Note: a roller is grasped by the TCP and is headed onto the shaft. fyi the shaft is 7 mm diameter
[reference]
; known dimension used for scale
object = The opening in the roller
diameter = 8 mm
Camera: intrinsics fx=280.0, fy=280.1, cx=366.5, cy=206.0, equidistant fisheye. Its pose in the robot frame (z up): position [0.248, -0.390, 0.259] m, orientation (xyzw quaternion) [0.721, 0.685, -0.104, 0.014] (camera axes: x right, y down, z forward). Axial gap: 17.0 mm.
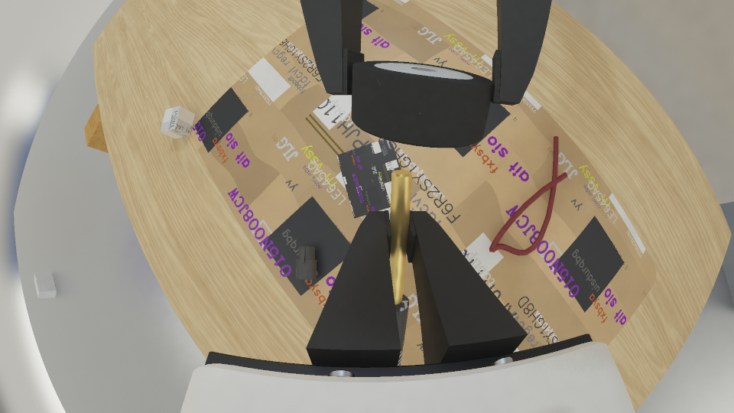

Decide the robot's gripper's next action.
Swing the roller's back end 4.2° left and 11.5° farther from the camera, pivoting on its leading end. Move the roller 5 mm left. Then guide it straight on.

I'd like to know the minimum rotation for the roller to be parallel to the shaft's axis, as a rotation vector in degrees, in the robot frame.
[1, -12, 4]

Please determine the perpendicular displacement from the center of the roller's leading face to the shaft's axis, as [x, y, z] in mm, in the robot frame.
[-0.7, -4.5, -0.2]

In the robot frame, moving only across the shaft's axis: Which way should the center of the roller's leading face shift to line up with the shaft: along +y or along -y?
-y

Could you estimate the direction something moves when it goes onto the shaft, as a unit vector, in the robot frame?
[0.86, -0.12, -0.49]

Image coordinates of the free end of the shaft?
[401, 172]

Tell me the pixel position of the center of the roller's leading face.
[417, 122]

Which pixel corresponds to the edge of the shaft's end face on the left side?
[393, 171]

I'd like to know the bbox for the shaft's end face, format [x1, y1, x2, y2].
[393, 169, 410, 174]

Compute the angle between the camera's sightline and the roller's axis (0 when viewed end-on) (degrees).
73.1°

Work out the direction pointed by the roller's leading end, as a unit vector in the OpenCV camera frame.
[-0.05, 0.82, 0.57]
